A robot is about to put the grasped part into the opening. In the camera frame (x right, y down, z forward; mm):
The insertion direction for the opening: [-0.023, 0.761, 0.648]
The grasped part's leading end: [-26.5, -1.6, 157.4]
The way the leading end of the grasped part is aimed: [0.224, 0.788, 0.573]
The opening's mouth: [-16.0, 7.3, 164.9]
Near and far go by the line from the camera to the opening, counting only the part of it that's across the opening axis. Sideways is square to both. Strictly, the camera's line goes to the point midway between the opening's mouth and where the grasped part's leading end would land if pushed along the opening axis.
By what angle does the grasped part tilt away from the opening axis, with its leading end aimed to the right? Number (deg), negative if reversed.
13
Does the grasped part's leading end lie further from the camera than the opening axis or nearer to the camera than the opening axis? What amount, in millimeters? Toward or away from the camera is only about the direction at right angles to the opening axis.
further, 1.7 mm
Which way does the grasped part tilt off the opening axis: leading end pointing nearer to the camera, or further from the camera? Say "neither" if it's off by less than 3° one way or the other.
nearer
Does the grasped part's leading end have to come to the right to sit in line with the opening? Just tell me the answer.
yes
